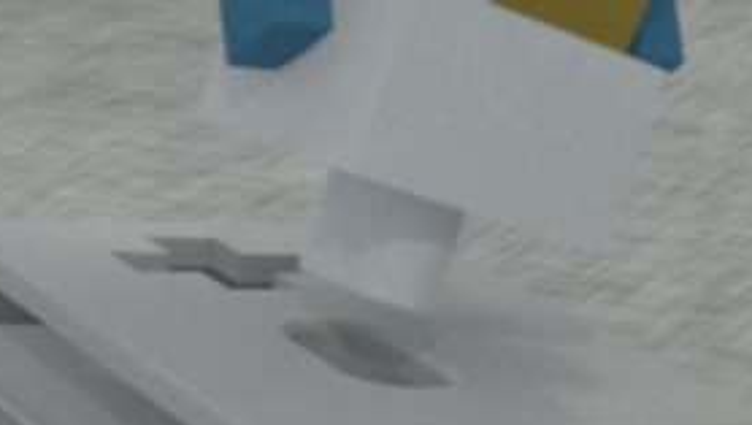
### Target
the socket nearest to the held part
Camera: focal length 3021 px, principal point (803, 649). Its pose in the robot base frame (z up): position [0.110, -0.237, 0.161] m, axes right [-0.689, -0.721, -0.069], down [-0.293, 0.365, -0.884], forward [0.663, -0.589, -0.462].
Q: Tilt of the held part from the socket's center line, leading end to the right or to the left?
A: left

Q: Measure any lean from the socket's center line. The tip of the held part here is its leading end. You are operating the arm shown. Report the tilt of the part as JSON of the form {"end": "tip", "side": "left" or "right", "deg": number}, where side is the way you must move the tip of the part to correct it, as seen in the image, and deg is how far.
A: {"end": "tip", "side": "right", "deg": 11}

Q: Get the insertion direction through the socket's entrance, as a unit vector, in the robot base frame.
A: [0.04, 0.26, -0.96]

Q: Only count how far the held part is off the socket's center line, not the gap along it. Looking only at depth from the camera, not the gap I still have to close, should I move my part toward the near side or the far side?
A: Toward the near side.

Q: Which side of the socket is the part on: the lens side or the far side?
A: the far side

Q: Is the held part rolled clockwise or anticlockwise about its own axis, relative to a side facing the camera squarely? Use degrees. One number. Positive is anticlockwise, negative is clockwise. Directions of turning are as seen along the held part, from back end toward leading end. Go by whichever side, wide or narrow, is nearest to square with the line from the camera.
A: 30

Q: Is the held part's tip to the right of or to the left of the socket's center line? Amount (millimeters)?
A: 1 mm left

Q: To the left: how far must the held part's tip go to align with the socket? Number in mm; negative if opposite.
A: -1

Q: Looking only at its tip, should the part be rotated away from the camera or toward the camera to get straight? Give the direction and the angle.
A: Away from the camera, 10°

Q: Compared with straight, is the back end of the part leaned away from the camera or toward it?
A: Away from the camera
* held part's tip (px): (364, 291)
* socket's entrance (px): (370, 353)
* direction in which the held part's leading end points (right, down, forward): [-0.32, 0.94, 0.11]
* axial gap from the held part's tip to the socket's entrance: 7 mm
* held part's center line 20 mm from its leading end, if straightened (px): (382, 127)
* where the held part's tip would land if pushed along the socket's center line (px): (358, 345)
